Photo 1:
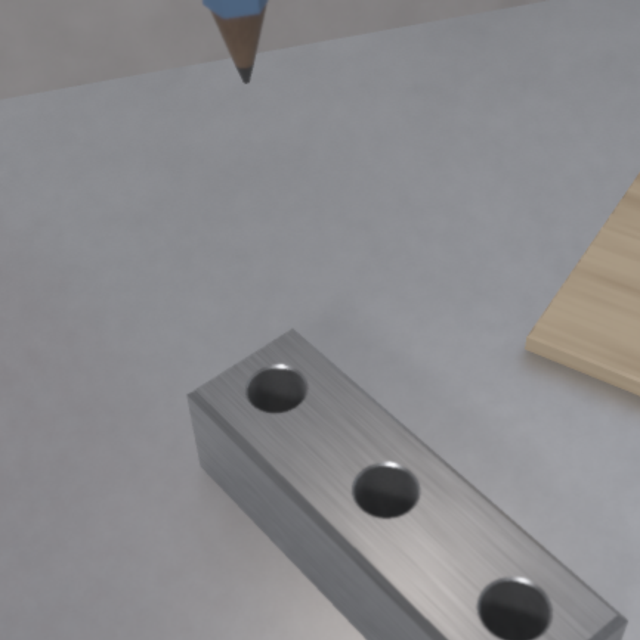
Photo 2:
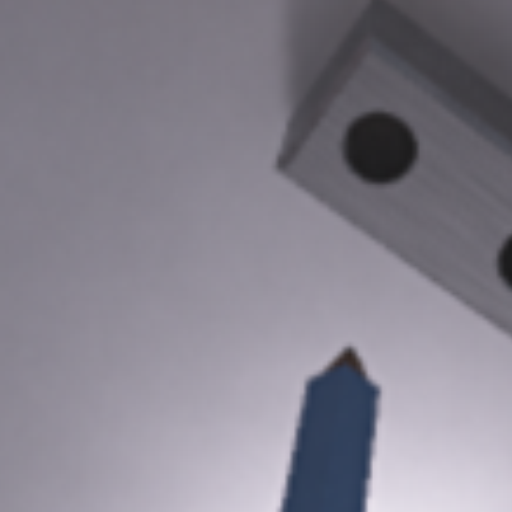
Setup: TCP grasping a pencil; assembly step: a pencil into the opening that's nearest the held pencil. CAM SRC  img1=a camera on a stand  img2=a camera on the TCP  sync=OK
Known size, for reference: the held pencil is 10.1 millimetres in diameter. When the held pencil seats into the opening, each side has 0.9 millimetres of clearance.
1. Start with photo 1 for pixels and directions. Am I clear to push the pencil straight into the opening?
Yes. It's lined up and straight, so push it straight in.
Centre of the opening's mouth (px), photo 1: (276, 388)
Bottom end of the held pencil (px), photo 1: (246, 81)
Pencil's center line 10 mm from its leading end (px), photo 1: (240, 23)
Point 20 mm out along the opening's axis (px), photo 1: (270, 320)
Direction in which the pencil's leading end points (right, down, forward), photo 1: [0.07, 0.64, 0.77]
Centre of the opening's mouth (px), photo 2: (379, 149)
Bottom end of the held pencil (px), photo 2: (350, 349)
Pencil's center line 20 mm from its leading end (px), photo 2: (338, 427)
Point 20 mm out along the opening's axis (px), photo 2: (373, 194)
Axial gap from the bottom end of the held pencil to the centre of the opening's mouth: 73.0 mm
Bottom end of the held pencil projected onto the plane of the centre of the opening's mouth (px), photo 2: (379, 150)
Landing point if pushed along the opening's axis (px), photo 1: (276, 389)
